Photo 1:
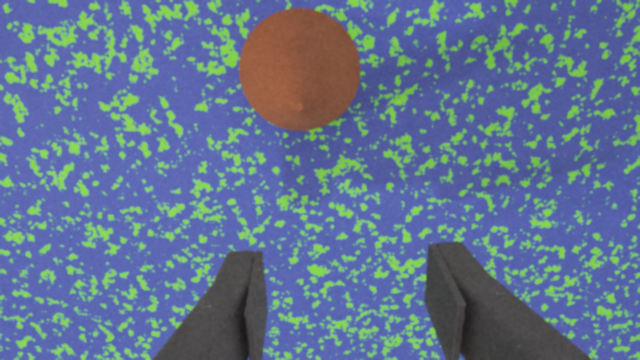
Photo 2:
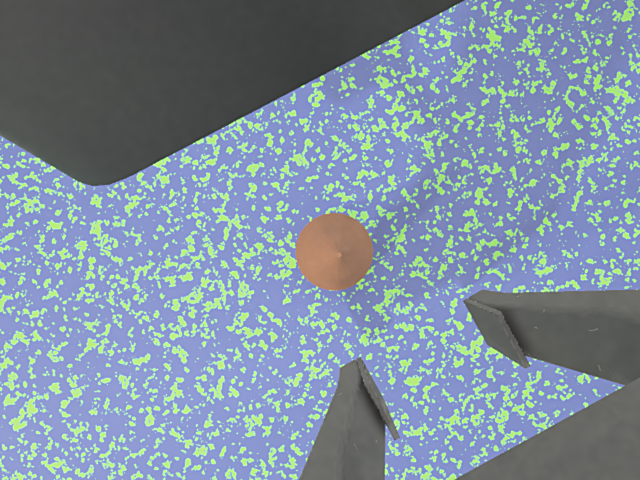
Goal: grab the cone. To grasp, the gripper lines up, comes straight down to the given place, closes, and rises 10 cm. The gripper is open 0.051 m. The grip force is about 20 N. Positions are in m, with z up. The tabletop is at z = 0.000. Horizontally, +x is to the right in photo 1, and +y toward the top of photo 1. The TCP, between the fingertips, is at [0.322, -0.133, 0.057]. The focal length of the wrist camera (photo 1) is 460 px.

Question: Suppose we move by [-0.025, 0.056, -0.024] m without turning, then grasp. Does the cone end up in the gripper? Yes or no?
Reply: Yes
